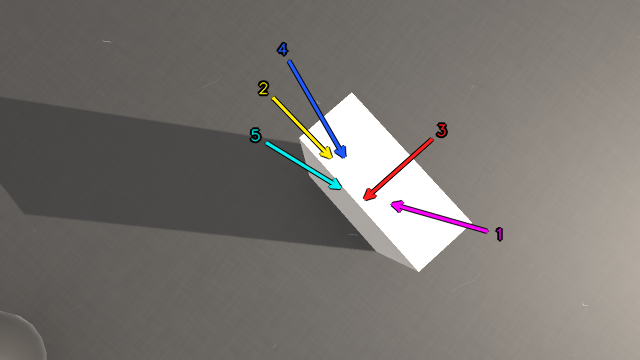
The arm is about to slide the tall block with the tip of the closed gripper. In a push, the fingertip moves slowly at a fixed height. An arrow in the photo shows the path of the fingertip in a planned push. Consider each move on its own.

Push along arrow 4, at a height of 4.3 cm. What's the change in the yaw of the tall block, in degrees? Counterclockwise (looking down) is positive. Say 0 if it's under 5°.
0

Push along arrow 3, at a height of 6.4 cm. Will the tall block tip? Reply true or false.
true

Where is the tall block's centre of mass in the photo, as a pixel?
(367, 192)
